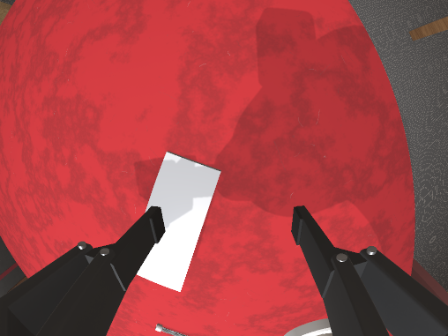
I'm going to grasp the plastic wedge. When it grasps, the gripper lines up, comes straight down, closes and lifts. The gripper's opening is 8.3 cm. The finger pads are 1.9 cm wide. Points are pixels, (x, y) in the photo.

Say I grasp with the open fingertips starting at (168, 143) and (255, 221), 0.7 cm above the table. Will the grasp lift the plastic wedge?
No.
